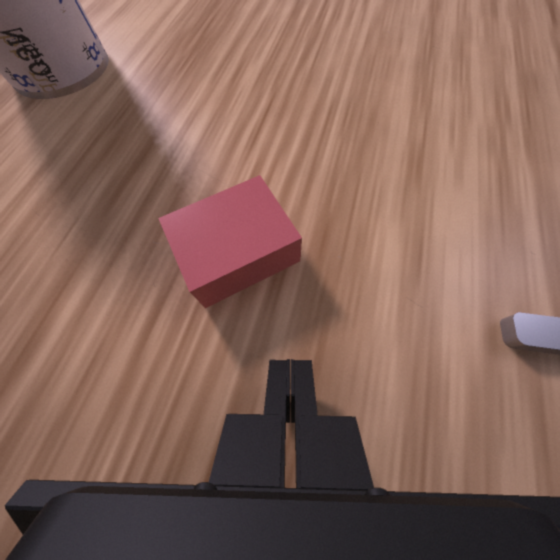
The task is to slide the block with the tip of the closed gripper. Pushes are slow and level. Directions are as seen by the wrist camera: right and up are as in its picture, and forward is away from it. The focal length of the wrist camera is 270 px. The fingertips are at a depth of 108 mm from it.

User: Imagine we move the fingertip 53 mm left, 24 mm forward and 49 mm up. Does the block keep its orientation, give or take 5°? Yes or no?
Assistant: No

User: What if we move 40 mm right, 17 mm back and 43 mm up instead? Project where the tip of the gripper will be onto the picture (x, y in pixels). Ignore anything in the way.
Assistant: (411, 260)
